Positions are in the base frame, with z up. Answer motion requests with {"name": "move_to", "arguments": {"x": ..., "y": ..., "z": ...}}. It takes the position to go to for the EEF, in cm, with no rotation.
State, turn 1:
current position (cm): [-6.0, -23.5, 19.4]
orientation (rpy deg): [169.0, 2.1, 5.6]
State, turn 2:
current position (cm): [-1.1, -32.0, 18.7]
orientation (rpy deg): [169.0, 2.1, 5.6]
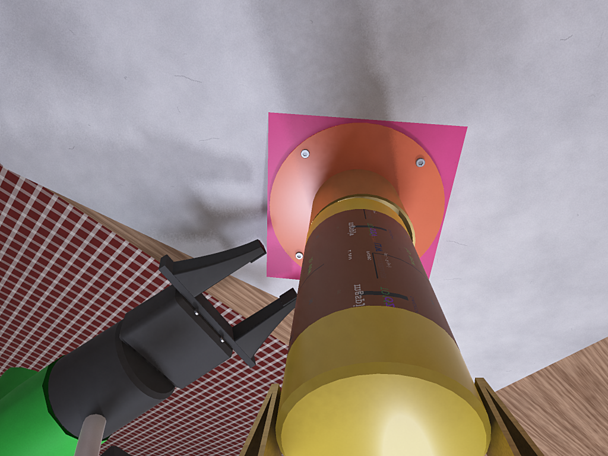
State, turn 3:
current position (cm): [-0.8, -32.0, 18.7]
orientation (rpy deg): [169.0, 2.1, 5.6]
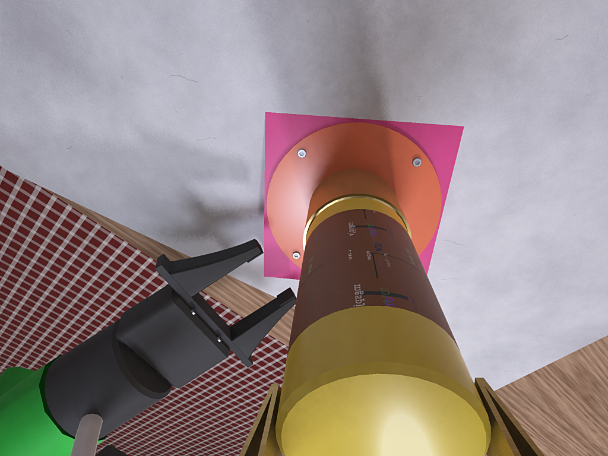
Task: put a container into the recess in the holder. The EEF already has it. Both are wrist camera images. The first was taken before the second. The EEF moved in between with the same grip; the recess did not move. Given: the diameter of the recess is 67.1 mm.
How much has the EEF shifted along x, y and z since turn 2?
[0.3, 0.0, 0.0]

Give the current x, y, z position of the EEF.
[-0.8, -32.0, 18.7]
